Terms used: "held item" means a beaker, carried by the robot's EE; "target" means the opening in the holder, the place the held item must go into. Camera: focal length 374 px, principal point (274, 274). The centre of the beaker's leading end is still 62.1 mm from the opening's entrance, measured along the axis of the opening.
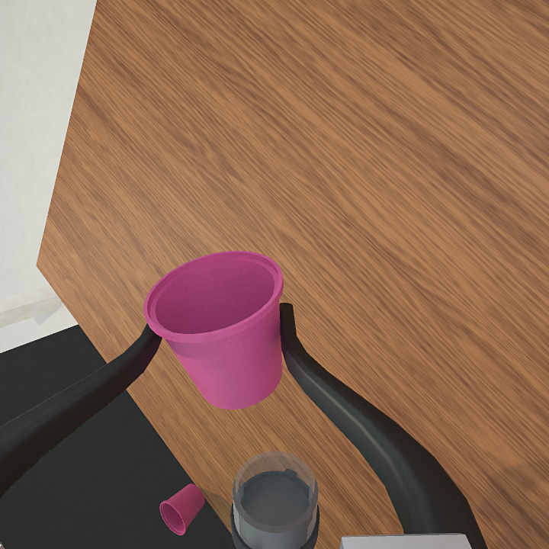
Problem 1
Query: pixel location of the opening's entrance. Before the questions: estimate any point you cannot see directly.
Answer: (275, 487)
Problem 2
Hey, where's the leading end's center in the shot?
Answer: (241, 373)
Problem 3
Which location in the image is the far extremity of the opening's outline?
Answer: (273, 455)
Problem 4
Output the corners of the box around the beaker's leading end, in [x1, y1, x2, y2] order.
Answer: [199, 343, 282, 409]
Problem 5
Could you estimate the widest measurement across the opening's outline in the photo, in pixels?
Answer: 74
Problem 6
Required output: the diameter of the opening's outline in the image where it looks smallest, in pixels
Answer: 70
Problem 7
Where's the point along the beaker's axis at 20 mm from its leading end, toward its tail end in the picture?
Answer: (226, 327)
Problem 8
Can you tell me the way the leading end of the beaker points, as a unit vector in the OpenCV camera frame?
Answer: [0.17, 0.82, 0.55]
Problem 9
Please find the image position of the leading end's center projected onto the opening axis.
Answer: (277, 366)
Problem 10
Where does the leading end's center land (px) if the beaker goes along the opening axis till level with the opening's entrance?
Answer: (245, 495)
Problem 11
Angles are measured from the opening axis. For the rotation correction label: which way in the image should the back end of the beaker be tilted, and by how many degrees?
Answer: Right, 10.6°
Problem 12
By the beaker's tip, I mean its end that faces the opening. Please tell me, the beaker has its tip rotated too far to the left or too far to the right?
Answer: Too far to the right.
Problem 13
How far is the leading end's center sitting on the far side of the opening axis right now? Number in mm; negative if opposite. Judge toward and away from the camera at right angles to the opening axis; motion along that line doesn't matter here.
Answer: -2.8
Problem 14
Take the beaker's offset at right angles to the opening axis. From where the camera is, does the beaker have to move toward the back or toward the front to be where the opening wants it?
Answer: back
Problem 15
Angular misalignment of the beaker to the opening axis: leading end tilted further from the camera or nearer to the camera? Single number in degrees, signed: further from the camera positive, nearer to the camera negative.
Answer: 7.2
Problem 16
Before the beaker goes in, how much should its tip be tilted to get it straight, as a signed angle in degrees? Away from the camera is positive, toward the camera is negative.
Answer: -7.2°
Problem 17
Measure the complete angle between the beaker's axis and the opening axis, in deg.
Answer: 12.8
